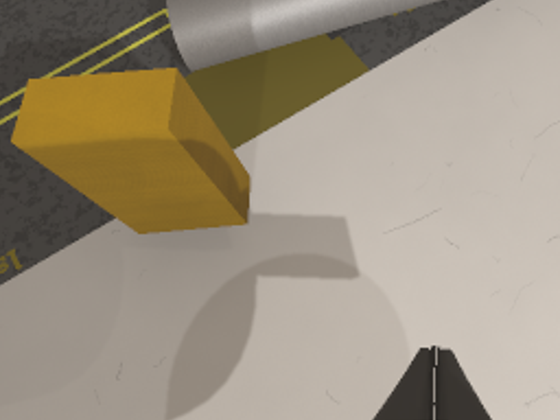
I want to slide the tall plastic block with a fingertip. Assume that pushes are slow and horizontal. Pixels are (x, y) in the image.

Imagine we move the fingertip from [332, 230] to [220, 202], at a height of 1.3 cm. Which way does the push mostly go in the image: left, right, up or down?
left

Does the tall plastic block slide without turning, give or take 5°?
Yes
